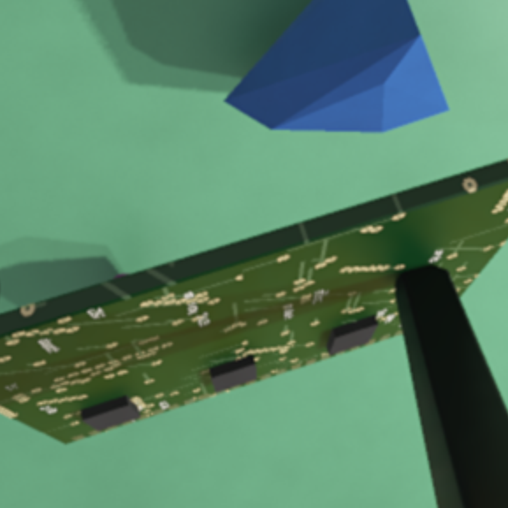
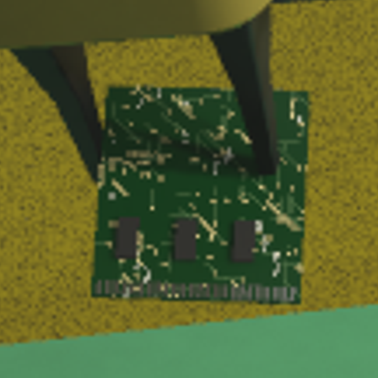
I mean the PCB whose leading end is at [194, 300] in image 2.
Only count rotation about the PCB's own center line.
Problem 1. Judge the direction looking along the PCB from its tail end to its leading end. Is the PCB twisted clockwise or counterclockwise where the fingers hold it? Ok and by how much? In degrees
Counterclockwise, 15°
